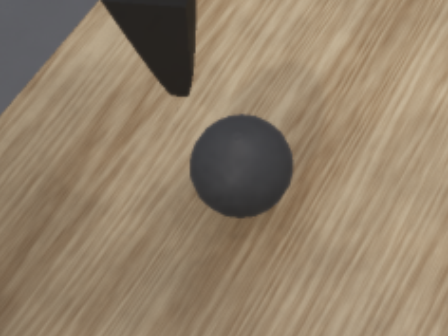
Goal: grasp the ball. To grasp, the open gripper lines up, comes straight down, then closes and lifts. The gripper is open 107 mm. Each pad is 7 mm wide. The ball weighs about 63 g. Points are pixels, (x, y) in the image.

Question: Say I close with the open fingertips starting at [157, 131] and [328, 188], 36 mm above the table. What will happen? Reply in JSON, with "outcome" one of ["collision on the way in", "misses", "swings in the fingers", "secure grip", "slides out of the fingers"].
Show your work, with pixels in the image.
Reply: Way in: clear.
The fingers overlap it by 23 mm from their tips.
Width at the pads: 56 mm
Once gripped, the pads press on it about 10° from head-on.
Weight: about 63 g
Center of mass: [241, 166], 0 mm horizontally from the middle of where it's gripped
The pads can hold that.
Answer: {"outcome": "secure grip"}
